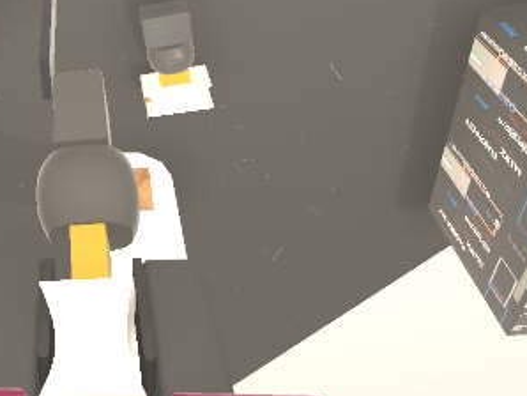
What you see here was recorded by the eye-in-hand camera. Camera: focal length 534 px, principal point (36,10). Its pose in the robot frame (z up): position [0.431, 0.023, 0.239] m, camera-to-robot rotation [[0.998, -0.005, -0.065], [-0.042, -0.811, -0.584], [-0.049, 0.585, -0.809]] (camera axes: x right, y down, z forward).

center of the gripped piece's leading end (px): (82,96)
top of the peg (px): (45,80)
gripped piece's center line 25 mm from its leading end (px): (87,186)
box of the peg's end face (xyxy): [38, 60, 52, 99]
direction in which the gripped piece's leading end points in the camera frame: [0.00, -0.74, 0.67]
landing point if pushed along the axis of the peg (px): (81,88)

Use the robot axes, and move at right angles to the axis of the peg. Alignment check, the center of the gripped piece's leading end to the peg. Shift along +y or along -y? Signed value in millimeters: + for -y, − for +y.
-3

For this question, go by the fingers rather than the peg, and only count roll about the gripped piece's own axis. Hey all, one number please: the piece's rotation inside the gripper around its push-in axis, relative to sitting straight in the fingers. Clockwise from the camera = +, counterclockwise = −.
-5.0°

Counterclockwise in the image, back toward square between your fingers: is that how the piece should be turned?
No

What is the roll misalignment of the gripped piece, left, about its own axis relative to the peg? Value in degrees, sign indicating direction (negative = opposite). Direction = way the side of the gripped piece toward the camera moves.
+5.2

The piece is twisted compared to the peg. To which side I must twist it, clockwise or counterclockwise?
Clockwise

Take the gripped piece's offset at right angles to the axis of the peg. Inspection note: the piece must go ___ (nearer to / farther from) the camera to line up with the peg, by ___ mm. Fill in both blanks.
Nearer to, 3 mm

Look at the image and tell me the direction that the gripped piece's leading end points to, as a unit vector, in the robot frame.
[-0.04, 0.21, -0.98]

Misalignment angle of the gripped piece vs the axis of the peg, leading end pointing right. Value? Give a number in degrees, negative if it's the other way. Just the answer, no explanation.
-2.2

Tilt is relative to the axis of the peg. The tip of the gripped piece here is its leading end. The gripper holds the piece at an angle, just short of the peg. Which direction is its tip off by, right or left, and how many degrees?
Left, 2.2 degrees

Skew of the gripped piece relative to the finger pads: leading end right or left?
left

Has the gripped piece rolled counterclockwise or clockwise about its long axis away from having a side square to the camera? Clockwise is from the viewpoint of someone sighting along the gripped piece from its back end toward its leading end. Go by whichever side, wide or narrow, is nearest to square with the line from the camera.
counterclockwise

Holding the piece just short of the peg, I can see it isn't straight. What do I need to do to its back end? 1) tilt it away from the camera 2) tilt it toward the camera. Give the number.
2

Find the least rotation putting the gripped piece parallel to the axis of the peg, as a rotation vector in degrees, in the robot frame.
[-12, -2, 0]

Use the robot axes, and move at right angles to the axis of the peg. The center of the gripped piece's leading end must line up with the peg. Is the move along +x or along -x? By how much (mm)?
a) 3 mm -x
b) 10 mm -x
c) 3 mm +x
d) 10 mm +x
b
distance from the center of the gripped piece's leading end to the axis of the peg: 10 mm
